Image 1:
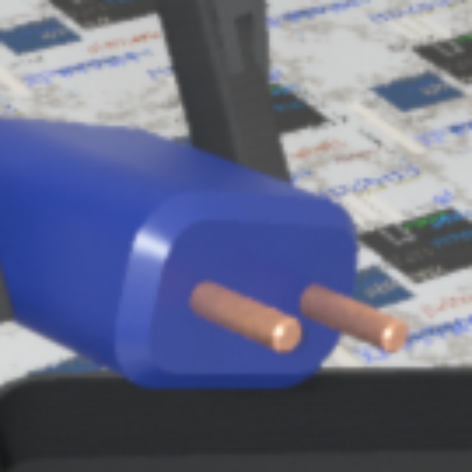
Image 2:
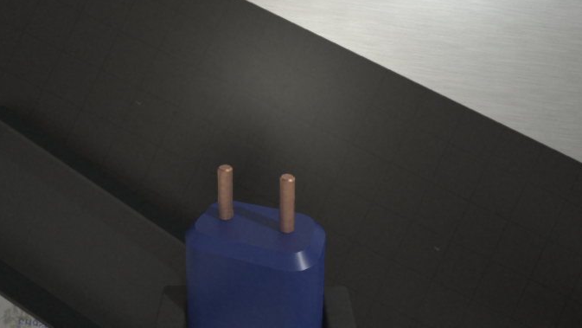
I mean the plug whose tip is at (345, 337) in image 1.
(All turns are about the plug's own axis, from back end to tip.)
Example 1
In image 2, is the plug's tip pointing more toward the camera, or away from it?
toward
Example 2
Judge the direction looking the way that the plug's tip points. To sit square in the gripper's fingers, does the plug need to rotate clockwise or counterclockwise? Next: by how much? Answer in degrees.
clockwise, 19.7°
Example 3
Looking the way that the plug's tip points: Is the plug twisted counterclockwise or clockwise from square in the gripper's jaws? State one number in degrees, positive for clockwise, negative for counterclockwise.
-19.7
